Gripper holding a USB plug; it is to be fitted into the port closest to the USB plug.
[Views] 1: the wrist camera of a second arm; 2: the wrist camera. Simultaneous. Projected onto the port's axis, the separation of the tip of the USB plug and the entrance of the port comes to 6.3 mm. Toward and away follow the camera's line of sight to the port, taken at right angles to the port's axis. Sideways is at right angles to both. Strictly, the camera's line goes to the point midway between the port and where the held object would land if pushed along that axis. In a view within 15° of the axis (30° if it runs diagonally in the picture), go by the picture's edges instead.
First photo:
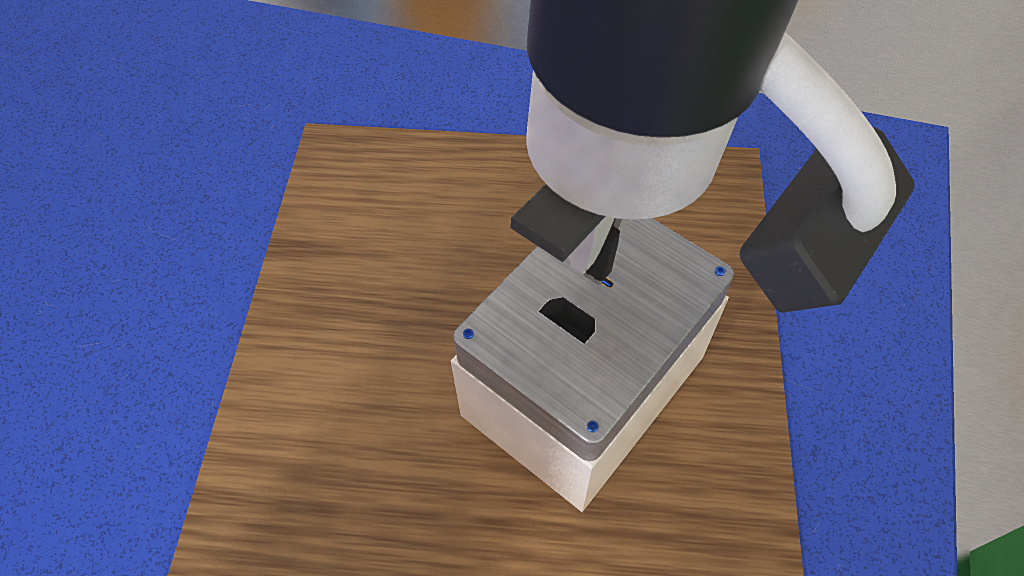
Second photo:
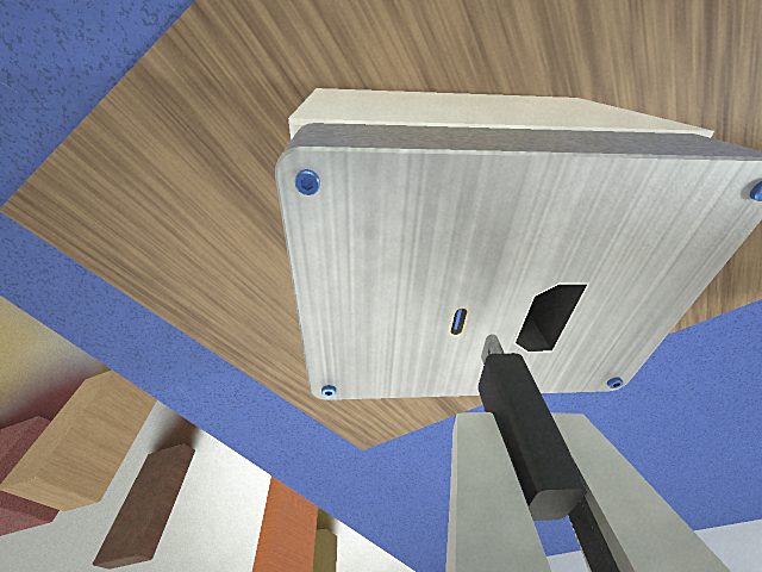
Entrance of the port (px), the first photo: (603, 280)
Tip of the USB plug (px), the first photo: (592, 278)
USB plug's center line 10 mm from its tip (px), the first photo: (595, 264)
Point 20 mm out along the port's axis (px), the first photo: (608, 251)
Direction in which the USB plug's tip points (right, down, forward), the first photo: [-0.03, 0.54, 0.84]
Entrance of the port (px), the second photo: (458, 321)
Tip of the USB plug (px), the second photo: (488, 346)
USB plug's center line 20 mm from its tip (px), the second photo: (521, 429)
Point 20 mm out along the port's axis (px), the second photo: (485, 394)
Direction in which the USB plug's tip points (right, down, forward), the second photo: [-0.02, -0.58, 0.81]
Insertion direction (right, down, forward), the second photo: [-0.06, -0.60, 0.80]
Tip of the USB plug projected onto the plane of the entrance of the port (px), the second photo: (480, 327)
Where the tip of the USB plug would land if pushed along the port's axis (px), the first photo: (591, 287)
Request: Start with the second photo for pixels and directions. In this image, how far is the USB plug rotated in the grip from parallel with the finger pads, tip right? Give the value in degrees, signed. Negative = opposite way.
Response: -1
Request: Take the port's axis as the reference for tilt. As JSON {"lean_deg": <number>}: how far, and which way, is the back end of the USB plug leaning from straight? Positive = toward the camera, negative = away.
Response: {"lean_deg": 2}
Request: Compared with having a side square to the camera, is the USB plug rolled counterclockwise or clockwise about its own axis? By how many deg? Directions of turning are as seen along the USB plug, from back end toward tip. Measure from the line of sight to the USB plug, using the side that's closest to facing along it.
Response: 26 degrees clockwise
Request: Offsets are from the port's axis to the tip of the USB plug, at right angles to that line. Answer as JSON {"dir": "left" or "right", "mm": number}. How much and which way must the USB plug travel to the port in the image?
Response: {"dir": "left", "mm": 4}
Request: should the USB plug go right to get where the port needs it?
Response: no
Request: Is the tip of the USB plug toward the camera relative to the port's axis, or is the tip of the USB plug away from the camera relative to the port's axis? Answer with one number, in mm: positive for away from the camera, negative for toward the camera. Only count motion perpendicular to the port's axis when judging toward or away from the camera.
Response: 4
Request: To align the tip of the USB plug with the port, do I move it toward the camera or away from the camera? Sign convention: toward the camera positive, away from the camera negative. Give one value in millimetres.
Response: 4
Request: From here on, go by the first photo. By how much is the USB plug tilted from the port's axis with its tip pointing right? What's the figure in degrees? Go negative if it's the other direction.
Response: -2
